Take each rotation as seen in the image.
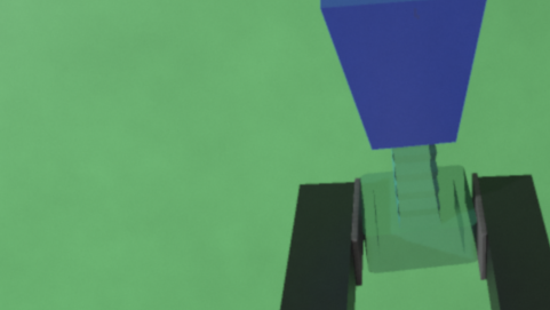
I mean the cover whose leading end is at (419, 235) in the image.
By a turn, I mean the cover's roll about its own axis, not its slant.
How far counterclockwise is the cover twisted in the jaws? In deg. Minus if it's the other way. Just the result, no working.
3
